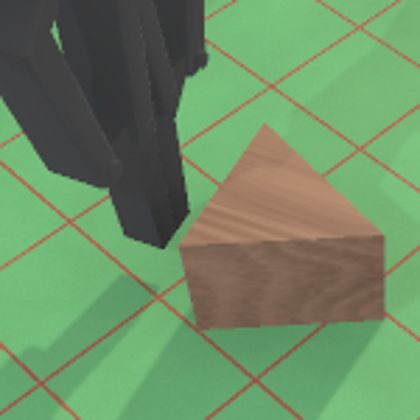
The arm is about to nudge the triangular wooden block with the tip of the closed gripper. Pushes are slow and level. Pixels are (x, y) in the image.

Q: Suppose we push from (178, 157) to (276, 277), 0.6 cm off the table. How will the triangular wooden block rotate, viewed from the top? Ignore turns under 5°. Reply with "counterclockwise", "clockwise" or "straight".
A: straight
